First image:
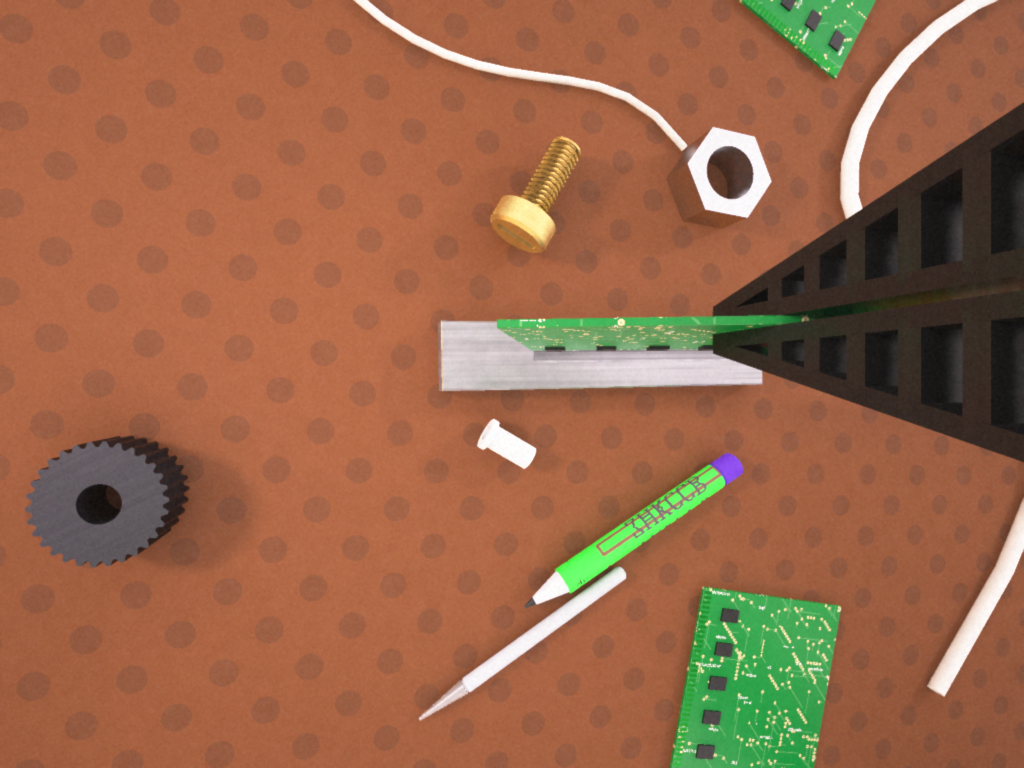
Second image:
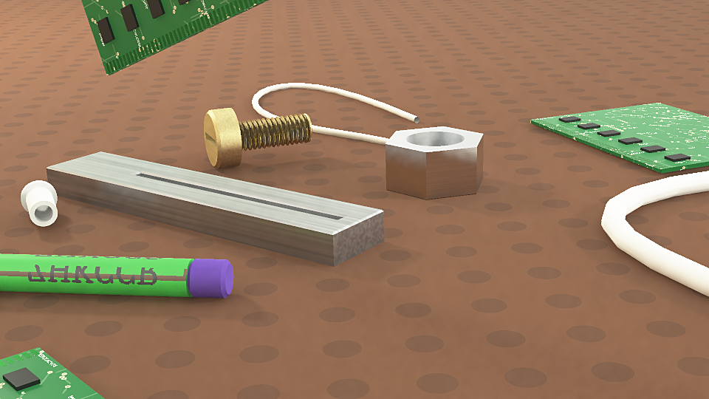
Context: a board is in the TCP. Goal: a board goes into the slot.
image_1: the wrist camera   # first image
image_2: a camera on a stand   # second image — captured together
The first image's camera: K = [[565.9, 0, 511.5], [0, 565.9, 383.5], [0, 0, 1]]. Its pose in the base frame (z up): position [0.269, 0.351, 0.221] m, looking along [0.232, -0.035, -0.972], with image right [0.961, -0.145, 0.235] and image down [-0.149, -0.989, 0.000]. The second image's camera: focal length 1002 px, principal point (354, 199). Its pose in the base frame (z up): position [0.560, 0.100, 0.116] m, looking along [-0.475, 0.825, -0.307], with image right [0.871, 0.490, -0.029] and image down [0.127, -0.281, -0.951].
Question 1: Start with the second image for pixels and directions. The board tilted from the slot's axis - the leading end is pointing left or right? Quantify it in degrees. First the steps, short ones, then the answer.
Leading end at (187, 38)
10 mm back along its center line: (177, 7)
If it were straight, that would be at (184, 6)
The difference has a component of 7.9 px left
At about 3.23 px/mm, that's 7.9 / 3.23 = 2.4 mm
Its tail end leans asin(2.4 / 10) = 14° that way, so its leading end points right
Final answer: Right, 14°
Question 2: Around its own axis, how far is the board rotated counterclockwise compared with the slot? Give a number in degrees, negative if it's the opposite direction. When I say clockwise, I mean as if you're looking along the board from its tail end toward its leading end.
-1
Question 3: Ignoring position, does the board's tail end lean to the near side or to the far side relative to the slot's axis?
Far side
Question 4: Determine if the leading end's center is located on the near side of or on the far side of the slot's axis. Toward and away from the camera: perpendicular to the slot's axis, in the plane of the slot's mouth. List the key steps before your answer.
The second image: leading end at (187, 38), slot at (230, 193)
The first image: leading end at (679, 346), slot at (647, 355)
Let g be the gap along the axis, d the offset away from the second image's camera, and s the offset to the right in the second image
s ≈ -10.0 mm
In the second image it looks 49.7 mm out along the axis: 0.96 g + 0.3 d = 49.7
In the first image it looks -1.5 mm across the axis (down is positive): -0.76 d - 0.65 s = -1.5
Solving: g = 48.5 mm, d = 10.5 mm
Final answer: Far side
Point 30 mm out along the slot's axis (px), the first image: (689, 350)
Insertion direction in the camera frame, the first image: [-0.23, 0.00, 0.97]
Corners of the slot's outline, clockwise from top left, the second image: (133, 173), (141, 171), (344, 215), (336, 218)
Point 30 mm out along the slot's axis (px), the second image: (224, 101)
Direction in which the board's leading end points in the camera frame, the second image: [0.31, 0.95, 0.07]
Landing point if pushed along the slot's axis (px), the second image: (199, 186)
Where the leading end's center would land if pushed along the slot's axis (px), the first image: (612, 354)
